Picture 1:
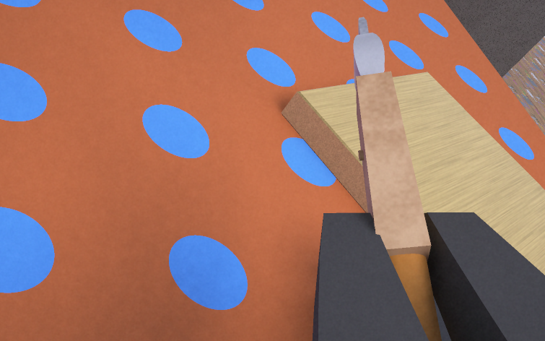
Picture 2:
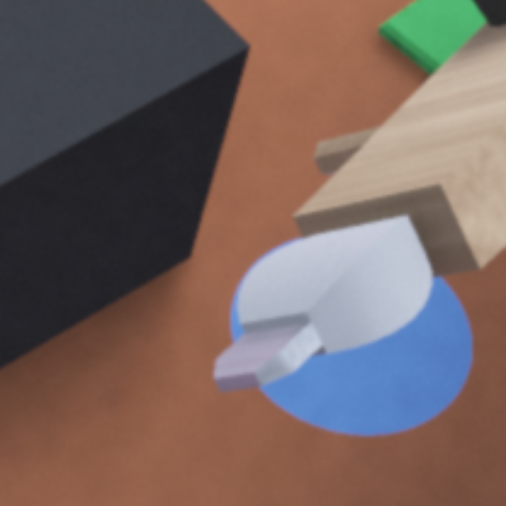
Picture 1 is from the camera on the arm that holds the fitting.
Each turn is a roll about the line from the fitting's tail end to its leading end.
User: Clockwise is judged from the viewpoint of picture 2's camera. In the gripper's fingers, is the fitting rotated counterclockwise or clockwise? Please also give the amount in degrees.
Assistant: Clockwise, 12°
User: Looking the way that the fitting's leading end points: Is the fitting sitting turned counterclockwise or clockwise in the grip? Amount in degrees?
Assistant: Counterclockwise, 12°
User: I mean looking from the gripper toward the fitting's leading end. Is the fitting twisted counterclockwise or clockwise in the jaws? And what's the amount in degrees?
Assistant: Counterclockwise, 12°
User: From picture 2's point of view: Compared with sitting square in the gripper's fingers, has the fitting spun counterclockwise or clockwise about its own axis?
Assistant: Clockwise
